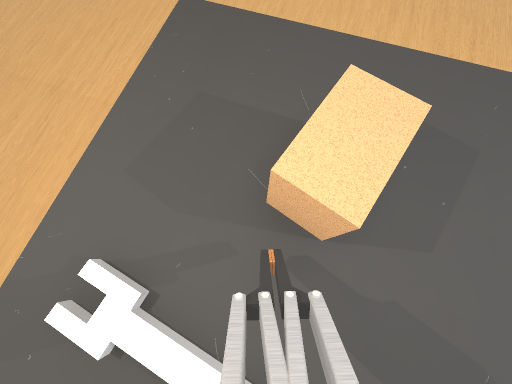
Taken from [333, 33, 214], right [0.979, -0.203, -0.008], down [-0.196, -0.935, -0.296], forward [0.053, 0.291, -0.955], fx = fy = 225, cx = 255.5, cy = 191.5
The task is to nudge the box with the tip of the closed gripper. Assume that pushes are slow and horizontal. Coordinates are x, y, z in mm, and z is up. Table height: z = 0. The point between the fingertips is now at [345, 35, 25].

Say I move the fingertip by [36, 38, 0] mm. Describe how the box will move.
It slides along with almost no turn.

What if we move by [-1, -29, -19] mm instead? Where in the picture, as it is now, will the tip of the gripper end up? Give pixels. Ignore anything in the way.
[275, 291]

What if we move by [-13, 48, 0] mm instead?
[243, 202]
